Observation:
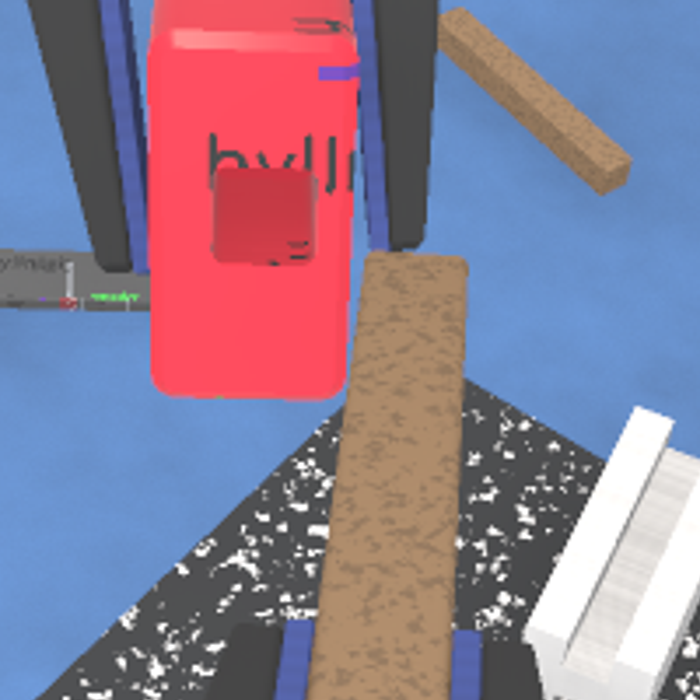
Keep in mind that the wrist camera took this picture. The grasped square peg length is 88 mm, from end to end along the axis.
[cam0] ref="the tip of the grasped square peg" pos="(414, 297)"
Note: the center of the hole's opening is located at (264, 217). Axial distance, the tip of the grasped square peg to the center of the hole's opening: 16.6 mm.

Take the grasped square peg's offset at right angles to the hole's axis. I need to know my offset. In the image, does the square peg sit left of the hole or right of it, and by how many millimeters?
Right of it, 17 mm
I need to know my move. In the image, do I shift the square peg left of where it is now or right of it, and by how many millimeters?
Left of it, 17 mm
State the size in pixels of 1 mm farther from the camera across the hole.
7.7
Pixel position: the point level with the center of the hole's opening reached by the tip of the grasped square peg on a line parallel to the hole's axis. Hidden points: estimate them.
(406, 236)
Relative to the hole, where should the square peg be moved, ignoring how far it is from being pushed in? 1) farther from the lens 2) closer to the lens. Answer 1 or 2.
2
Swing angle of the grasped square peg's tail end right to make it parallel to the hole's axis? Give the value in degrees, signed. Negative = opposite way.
6
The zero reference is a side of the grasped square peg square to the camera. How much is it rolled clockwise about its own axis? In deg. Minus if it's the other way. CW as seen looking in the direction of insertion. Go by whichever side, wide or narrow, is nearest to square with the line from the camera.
-1
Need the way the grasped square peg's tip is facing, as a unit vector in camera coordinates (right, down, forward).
[0.03, -0.53, 0.85]
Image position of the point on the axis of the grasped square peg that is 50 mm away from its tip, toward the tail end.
(394, 525)
